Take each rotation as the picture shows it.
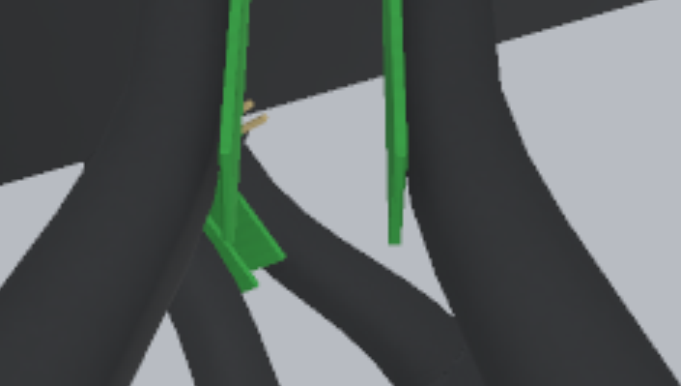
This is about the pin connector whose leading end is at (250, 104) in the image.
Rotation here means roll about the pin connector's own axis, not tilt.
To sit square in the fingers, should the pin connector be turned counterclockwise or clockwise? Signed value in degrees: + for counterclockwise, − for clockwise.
-14
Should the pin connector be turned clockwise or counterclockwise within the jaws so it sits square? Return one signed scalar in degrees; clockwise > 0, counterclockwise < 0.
+14
